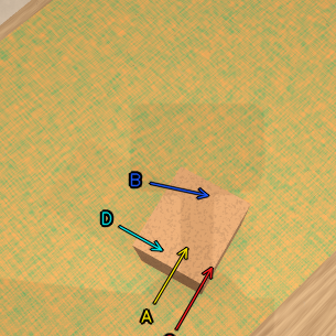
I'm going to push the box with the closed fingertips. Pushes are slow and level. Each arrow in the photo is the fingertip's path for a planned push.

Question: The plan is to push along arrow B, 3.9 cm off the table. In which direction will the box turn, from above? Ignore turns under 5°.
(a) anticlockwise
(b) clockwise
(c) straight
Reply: b
